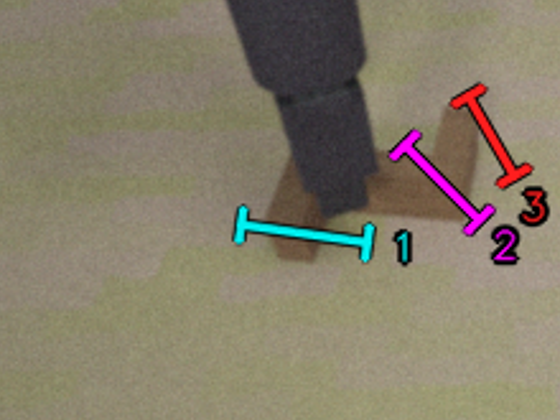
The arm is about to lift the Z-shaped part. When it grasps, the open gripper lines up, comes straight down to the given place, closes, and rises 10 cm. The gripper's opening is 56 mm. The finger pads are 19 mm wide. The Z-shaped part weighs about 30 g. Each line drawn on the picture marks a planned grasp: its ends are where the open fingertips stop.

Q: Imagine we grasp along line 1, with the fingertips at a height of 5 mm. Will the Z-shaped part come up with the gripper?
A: Yes
